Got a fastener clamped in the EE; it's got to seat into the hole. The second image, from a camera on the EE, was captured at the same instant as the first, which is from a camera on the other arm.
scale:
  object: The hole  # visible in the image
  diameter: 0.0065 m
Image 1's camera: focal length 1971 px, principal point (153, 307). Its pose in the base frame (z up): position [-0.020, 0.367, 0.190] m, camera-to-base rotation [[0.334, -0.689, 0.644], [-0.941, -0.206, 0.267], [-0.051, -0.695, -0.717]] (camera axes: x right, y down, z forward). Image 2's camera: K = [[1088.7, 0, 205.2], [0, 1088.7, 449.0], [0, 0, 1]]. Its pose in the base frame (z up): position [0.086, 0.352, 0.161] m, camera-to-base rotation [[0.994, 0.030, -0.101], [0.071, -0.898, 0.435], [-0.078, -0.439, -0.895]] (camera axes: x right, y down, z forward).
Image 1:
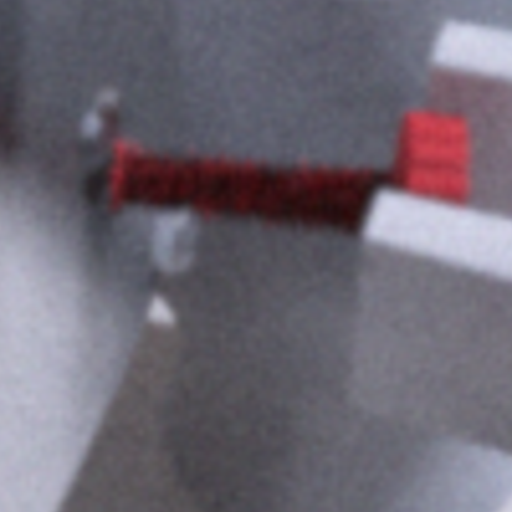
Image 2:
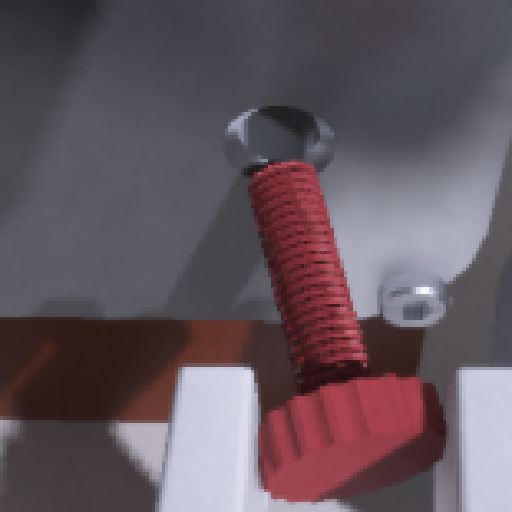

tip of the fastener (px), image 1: (114, 178)
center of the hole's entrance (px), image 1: (99, 147)
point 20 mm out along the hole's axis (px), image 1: (357, 198)
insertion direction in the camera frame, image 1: [-0.94, -0.21, 0.27]
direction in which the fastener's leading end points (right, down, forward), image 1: [-1.00, -0.10, 0.01]
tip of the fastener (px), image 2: (281, 180)
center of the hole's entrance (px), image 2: (278, 146)
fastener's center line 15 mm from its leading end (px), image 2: (324, 341)
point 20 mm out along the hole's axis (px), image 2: (267, 360)
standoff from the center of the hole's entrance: 0.9 mm
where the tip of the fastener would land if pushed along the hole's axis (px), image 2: (282, 172)
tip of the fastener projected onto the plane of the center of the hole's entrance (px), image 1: (103, 176)

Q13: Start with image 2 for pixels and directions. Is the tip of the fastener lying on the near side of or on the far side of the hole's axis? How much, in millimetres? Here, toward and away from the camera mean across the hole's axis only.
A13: far side, 3.1 mm

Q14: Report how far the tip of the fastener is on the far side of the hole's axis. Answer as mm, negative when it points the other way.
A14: 3.1

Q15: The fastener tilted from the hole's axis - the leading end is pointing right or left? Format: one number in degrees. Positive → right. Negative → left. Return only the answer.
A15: -15

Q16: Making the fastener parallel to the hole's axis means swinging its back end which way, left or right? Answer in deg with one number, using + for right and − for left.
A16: -15

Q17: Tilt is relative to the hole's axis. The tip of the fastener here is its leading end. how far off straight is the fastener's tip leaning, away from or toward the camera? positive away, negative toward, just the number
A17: -6°

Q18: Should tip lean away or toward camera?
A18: away

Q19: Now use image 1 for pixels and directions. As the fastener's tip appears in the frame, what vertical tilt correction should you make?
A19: Tip tilted up

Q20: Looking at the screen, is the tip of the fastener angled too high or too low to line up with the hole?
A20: Too low
